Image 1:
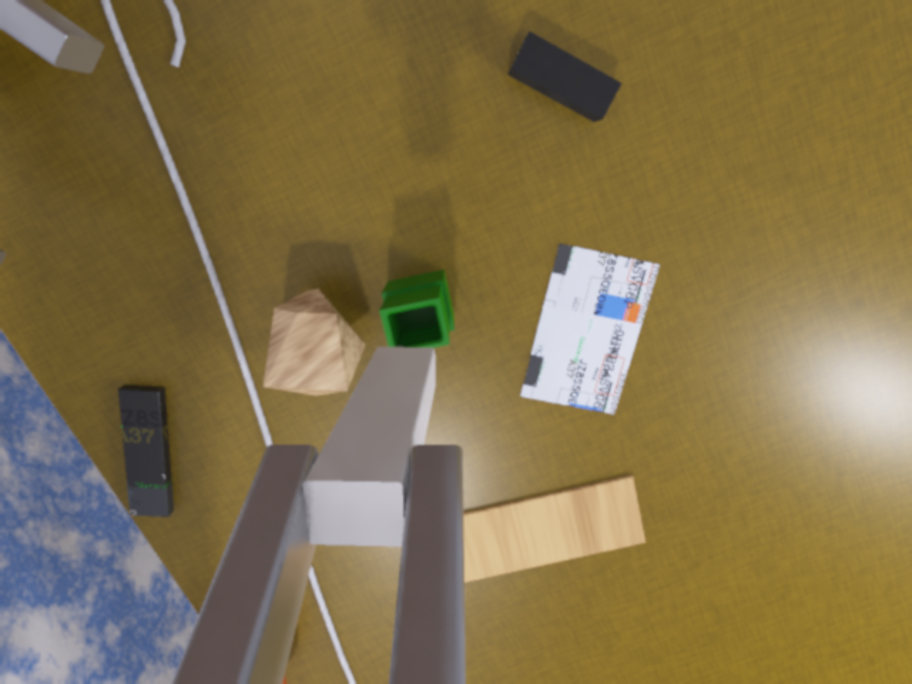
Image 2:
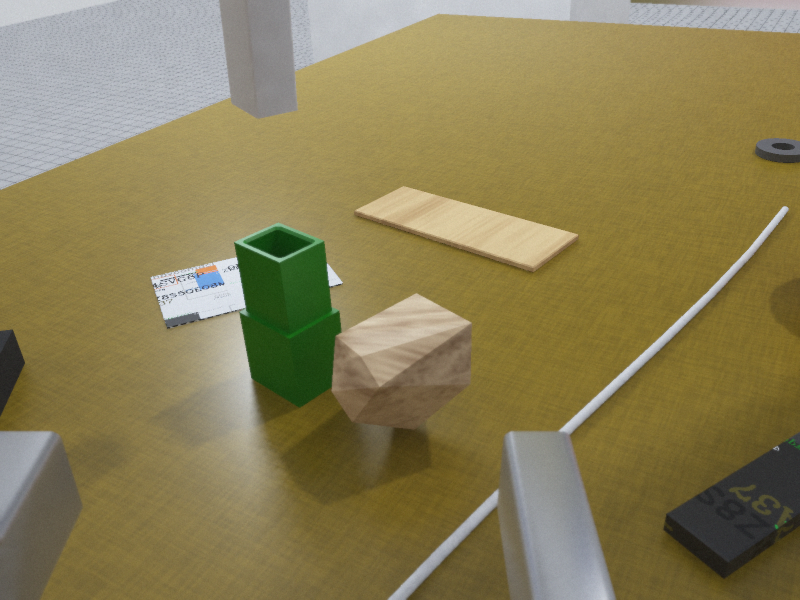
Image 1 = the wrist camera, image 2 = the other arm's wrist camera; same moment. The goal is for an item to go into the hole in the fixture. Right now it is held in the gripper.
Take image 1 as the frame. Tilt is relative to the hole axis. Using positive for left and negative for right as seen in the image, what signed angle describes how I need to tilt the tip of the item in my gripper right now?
3°
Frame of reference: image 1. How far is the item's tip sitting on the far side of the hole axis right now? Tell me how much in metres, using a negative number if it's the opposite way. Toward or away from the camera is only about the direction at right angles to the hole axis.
0.0016
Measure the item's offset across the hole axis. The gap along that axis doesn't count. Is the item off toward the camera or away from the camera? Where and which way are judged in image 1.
away from the camera
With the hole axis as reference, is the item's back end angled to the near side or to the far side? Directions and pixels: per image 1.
Far side
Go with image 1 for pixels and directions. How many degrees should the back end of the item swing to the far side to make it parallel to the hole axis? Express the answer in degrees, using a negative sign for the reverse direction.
-2
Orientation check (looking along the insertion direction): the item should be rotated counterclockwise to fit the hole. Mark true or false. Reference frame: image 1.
True
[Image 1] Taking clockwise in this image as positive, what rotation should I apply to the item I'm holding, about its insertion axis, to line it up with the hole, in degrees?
-12°
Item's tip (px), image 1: (406, 368)
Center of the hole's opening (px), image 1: (414, 327)
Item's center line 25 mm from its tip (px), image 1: (396, 395)
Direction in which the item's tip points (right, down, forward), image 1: [0.04, -0.30, 0.95]
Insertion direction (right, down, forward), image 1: [-0.01, -0.27, 0.96]
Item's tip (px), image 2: (264, 106)
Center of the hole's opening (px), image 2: (278, 241)
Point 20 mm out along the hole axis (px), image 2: (271, 190)
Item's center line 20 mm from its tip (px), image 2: (258, 44)
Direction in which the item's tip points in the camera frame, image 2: [0.00, 0.85, 0.53]
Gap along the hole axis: 0.0498 m
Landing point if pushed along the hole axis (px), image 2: (283, 240)
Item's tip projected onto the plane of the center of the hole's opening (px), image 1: (414, 331)
